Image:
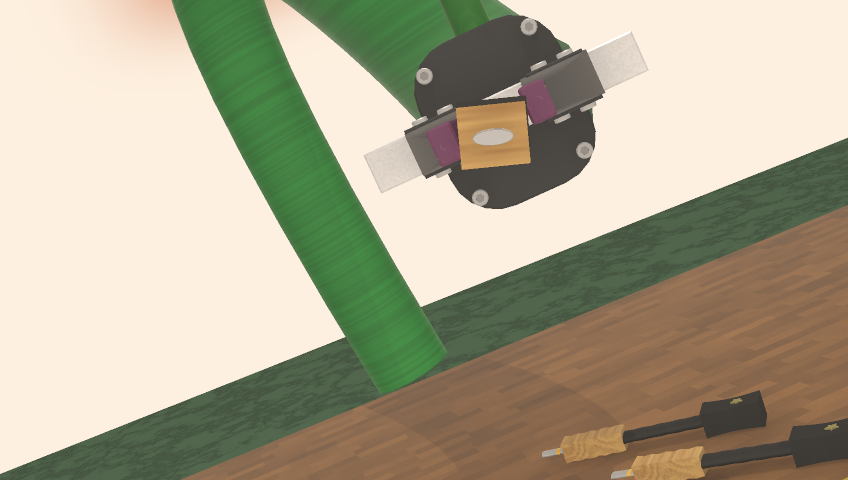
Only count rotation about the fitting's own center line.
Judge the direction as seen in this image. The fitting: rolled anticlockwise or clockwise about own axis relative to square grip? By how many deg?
19° clockwise

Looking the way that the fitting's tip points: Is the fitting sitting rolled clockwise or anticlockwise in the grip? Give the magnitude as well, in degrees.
19° anticlockwise
